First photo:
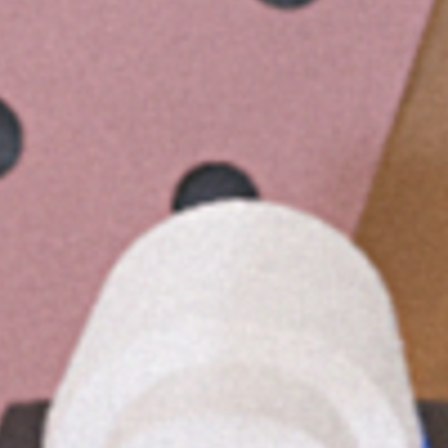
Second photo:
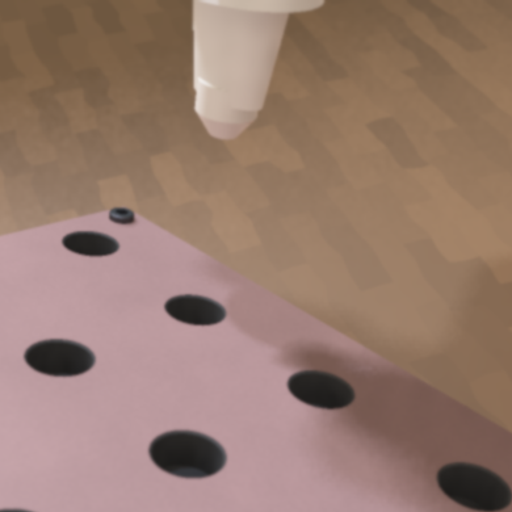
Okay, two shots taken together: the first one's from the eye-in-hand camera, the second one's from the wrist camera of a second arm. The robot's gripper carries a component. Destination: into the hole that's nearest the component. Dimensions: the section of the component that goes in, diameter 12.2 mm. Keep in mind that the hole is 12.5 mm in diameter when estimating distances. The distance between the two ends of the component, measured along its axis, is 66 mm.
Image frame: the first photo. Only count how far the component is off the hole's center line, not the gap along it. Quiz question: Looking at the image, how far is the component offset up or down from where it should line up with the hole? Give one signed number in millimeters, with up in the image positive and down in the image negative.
+2.0 mm
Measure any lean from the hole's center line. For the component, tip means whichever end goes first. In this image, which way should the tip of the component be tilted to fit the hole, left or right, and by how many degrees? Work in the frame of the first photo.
Left, 2 degrees
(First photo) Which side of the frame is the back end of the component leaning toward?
Left
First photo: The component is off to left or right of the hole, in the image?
Right
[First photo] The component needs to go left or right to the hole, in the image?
Left
